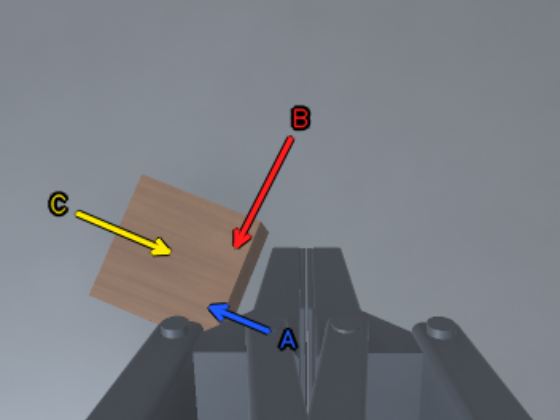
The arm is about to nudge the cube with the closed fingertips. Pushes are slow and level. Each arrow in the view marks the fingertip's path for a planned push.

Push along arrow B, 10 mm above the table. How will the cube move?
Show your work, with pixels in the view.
The push goes from (290, 138) to (236, 245).
In the view, it goes mostly down.
The center of mass is at (188, 260). Projected to the push's height, it's at (195, 262).
The push's line passes right of the center of mass.
Pushing down, right of the center of mass, turns it clockwise.
Answer: It slides, and turns clockwise by about 40° (seen from above).
